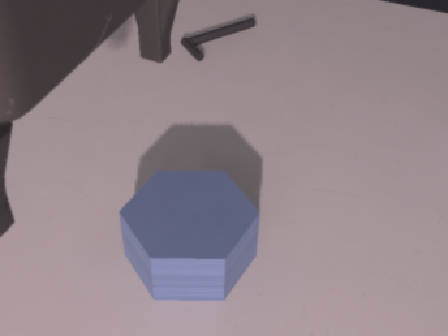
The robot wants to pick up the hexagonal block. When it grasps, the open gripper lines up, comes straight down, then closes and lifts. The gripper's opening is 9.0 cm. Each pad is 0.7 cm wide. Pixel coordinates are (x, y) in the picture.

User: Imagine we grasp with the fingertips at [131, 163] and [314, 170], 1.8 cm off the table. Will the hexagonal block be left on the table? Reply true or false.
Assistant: true
